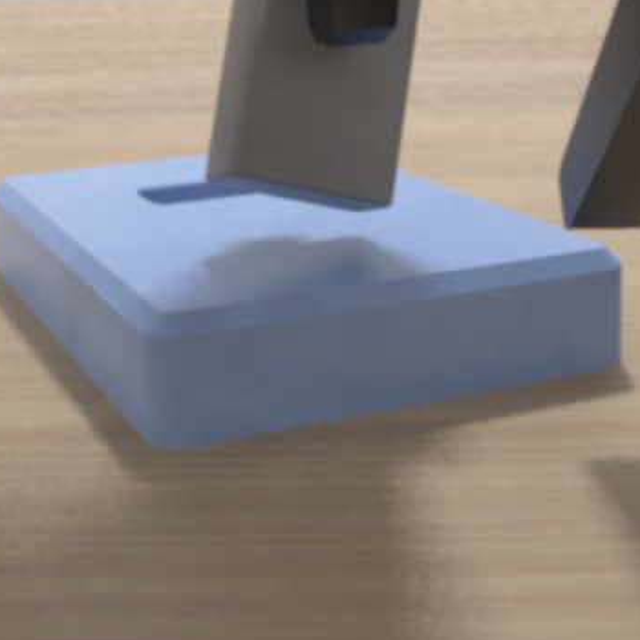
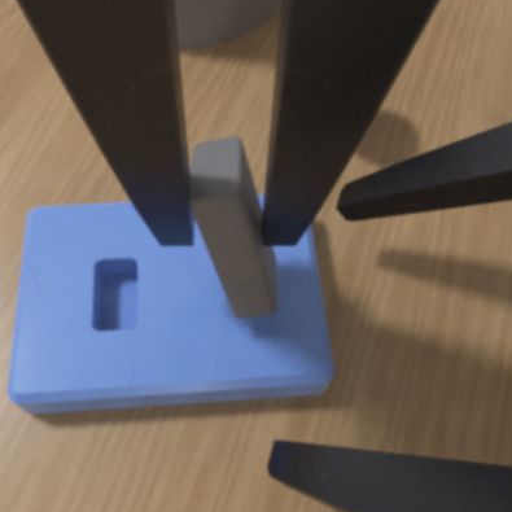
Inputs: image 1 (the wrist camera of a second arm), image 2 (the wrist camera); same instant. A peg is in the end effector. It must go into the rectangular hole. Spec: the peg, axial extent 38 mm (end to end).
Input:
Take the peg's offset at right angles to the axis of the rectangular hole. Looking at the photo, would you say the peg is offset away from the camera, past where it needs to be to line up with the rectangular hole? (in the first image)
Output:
No
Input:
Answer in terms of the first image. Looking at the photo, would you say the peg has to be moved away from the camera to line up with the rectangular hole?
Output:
Yes
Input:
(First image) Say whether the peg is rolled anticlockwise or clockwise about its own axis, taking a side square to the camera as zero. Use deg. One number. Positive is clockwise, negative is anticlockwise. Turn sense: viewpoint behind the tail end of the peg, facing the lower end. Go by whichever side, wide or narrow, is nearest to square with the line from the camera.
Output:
-19
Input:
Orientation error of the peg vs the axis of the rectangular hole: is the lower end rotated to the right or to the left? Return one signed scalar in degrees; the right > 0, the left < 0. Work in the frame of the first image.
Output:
-11
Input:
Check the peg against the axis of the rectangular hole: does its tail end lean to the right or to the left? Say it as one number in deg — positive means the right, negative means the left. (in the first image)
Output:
11
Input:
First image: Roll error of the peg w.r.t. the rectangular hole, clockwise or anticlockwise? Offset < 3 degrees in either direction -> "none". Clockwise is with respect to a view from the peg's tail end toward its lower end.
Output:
clockwise
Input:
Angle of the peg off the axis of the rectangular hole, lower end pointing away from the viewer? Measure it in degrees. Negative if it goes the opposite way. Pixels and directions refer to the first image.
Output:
-19
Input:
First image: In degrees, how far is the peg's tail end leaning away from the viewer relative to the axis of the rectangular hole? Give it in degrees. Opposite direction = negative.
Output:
19
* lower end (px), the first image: [297, 195]
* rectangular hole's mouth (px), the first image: [214, 189]
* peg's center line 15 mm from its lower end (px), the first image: [317, 58]
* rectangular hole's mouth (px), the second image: [115, 293]
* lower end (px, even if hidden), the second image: [255, 286]
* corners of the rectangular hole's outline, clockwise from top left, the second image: [95, 259], [137, 257], [137, 328], [92, 331]
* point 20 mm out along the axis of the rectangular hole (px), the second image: [101, 257]
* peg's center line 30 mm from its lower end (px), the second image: [224, 194]
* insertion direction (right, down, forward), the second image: [-0.01, 0.50, 0.86]
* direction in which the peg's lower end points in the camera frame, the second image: [0.25, 0.71, 0.66]
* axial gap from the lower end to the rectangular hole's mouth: 5.9 mm
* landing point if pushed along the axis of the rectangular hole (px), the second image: [254, 295]
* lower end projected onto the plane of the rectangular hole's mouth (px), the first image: [298, 249]
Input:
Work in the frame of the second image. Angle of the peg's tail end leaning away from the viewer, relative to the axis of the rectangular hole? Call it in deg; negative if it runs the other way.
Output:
19
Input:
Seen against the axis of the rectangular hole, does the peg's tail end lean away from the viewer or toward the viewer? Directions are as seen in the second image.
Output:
away
